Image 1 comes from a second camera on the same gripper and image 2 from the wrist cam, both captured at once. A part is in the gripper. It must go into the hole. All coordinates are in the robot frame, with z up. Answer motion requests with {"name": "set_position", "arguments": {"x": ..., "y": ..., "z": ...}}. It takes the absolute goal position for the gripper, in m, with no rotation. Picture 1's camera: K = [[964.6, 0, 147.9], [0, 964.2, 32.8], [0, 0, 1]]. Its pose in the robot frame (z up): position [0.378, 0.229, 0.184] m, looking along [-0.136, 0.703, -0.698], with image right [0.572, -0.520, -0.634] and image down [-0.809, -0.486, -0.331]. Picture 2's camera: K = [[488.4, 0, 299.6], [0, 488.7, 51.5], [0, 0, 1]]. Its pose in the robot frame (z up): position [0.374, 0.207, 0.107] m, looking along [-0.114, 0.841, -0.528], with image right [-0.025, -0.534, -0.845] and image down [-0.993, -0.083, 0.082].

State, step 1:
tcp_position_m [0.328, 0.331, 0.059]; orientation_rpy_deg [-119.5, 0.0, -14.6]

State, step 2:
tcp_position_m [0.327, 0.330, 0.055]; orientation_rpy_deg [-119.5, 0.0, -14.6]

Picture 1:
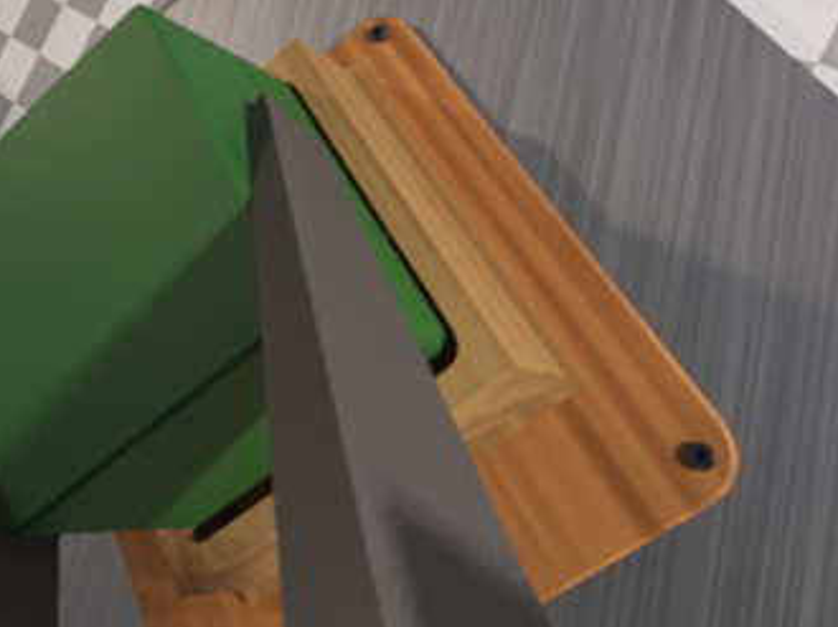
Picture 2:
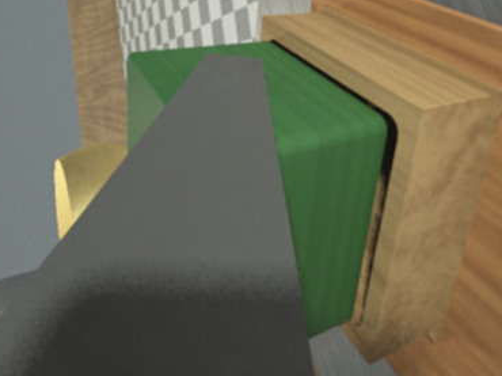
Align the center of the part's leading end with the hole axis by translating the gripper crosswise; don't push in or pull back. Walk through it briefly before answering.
Now at [0.327, 0.330, 0.055]
Move by [0.000, -0.001, 0.000]
x: 0.327 + 0.000 = 0.327
y: 0.330 - 0.001 = 0.329
z: 0.055 + 0.000 = 0.055
Answer: {"name": "set_position", "arguments": {"x": 0.327, "y": 0.329, "z": 0.055}}
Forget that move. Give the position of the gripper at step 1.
[0.328, 0.331, 0.059]
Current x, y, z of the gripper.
[0.327, 0.330, 0.055]
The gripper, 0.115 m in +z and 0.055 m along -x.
{"name": "set_position", "arguments": {"x": 0.272, "y": 0.330, "z": 0.170}}
